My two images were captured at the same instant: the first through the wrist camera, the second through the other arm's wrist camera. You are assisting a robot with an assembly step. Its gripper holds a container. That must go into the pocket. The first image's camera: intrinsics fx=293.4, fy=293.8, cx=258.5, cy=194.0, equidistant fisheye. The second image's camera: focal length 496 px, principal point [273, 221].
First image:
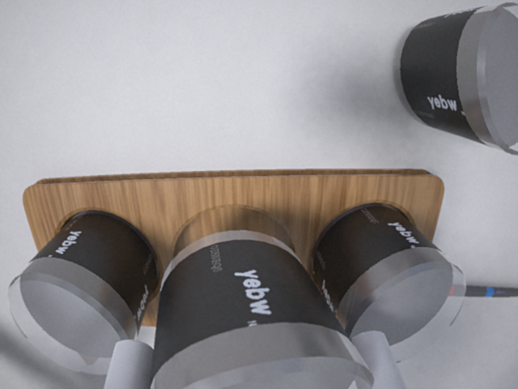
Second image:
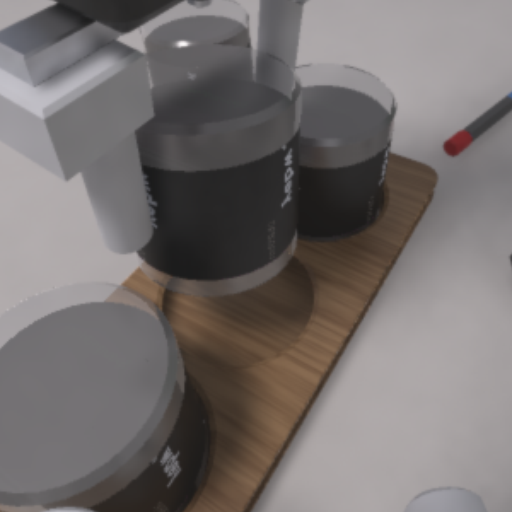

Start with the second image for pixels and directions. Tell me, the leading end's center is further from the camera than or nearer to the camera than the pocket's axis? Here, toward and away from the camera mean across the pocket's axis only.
Further

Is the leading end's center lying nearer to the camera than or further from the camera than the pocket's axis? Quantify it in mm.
4.3 mm further

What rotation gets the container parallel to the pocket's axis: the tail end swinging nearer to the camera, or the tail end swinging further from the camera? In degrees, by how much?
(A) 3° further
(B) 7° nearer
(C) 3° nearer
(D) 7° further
B

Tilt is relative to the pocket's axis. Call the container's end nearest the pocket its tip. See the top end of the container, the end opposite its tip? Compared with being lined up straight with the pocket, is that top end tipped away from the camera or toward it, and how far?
Away from the camera, 7 degrees.

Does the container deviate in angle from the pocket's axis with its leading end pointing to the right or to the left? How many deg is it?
3° left

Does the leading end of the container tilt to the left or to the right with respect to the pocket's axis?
Left
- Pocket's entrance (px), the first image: [234, 265]
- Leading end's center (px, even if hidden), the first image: [234, 293]
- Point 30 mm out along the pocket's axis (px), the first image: [234, 306]
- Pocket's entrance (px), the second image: [237, 293]
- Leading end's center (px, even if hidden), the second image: [216, 240]
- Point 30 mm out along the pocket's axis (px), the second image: [230, 244]
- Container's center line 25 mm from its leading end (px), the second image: [210, 183]
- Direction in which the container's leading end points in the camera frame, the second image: [0.01, 0.77, 0.63]
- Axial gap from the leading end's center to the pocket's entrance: 28.6 mm
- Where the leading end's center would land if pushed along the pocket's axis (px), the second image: [225, 287]
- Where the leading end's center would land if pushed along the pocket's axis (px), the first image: [234, 254]
